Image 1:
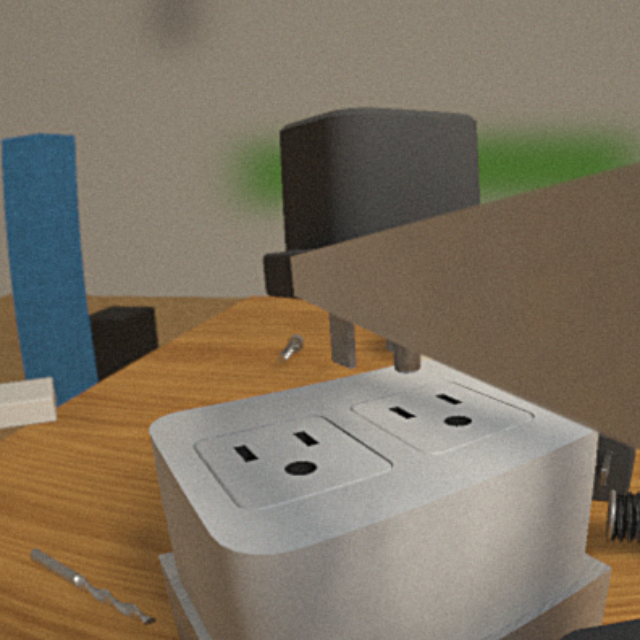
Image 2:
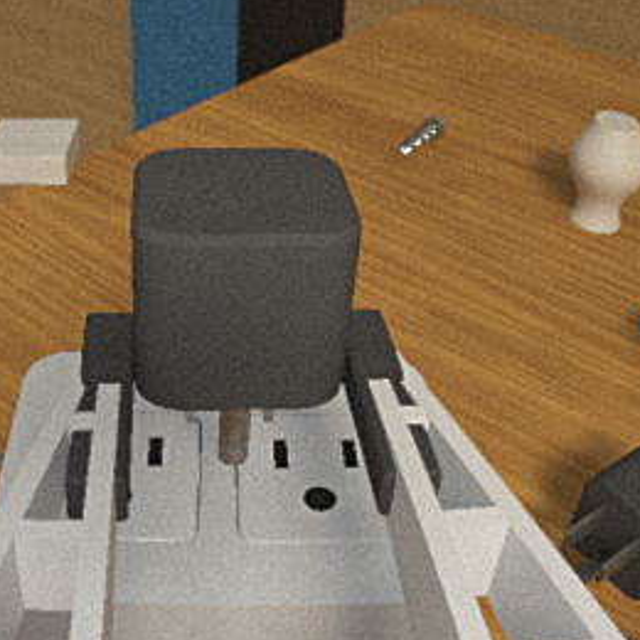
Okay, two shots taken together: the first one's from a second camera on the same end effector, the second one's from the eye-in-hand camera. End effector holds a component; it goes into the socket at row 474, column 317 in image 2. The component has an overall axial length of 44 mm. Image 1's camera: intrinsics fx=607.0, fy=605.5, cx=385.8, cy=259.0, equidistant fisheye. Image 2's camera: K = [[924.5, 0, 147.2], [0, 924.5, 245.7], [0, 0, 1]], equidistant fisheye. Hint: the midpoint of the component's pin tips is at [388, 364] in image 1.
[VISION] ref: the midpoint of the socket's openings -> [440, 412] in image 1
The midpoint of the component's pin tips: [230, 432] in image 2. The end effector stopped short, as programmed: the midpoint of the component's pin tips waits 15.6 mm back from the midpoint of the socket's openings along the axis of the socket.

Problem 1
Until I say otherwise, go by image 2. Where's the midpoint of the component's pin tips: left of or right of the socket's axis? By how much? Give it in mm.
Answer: 15.4 mm left
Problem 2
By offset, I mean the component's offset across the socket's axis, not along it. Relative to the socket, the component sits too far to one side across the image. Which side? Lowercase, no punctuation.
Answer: left
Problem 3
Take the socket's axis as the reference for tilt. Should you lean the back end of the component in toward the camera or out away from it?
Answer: toward
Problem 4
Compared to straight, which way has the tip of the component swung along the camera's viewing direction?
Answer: Toward the camera
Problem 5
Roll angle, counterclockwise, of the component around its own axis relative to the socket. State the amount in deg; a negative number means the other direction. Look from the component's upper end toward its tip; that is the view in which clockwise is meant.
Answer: 2.8
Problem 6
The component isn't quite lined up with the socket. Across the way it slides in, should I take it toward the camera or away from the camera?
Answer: away
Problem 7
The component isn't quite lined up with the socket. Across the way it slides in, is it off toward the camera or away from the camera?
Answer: toward
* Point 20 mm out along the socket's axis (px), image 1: [439, 322]
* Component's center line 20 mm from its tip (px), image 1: [383, 256]
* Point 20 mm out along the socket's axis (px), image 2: [329, 391]
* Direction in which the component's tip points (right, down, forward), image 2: [0.01, 0.86, 0.51]
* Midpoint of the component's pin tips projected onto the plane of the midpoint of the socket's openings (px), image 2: [227, 496]
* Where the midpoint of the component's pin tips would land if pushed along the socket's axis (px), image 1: [390, 440]
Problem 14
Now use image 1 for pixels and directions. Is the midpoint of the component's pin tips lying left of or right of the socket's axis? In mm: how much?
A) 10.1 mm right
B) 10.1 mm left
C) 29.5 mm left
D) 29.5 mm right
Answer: B
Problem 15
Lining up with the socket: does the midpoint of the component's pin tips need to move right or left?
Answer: Right
